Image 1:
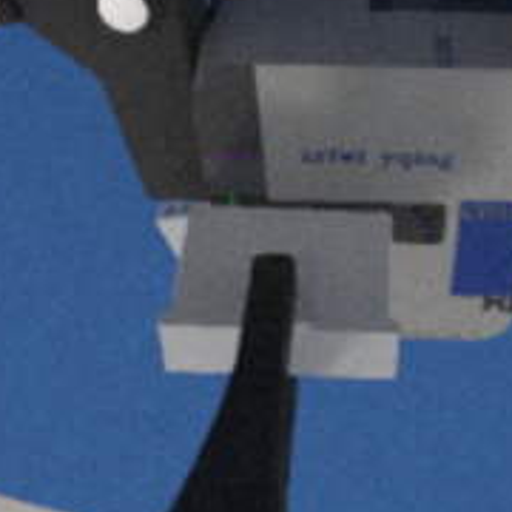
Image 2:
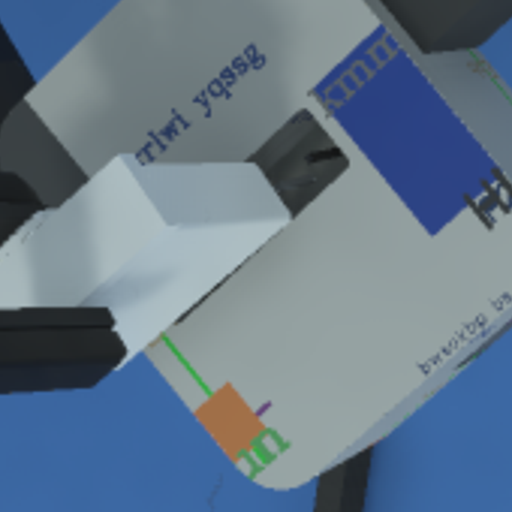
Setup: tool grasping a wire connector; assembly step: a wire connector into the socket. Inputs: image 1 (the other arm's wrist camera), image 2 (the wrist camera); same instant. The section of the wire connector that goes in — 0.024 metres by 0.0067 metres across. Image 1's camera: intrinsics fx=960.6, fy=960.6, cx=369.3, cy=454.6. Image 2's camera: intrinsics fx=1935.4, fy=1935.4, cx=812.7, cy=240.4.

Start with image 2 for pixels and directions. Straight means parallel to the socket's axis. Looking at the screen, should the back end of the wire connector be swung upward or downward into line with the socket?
downward

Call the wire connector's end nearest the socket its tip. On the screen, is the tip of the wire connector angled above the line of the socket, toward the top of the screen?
No

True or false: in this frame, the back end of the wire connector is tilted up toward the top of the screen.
True

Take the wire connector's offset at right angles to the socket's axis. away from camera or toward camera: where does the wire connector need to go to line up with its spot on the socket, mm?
toward camera, 6.1 mm

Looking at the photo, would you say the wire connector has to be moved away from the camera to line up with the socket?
No

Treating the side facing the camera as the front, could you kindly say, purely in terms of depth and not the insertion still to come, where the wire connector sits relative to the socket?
Behind it

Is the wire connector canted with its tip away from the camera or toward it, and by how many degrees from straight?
Tip toward the camera, 2°

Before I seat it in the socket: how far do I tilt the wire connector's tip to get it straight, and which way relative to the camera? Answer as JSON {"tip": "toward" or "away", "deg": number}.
{"tip": "away", "deg": 2}

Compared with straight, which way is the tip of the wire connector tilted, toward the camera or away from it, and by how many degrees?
Toward the camera, 2°

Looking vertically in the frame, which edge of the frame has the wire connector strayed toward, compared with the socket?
The bottom edge

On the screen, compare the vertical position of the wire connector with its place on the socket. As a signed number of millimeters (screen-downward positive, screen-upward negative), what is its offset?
+3.0 mm

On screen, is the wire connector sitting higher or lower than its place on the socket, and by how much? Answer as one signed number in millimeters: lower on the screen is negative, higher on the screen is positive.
-3.0 mm

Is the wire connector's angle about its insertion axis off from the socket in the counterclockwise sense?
No.

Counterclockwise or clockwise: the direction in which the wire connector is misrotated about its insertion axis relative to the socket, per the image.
clockwise
